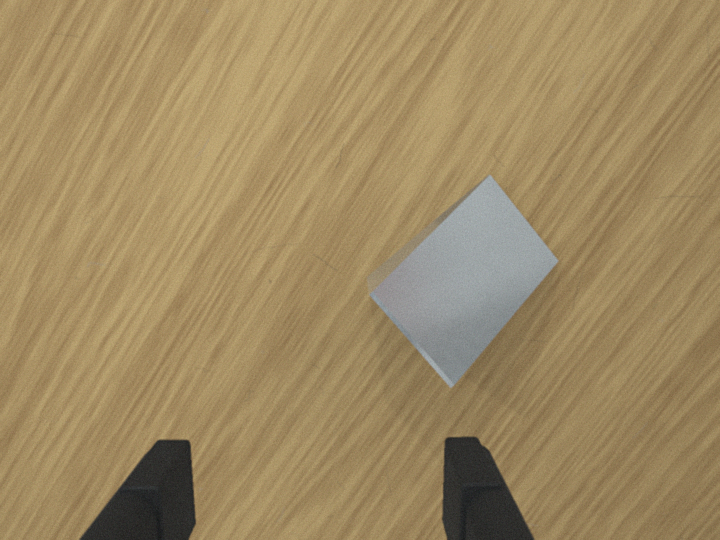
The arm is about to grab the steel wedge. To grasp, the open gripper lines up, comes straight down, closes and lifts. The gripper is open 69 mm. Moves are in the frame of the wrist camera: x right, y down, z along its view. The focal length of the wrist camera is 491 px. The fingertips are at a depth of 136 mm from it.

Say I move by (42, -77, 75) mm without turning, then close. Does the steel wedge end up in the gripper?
No

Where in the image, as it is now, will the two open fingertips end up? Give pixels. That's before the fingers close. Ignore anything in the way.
(350, 228) and (511, 227)

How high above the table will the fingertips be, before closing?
21 mm
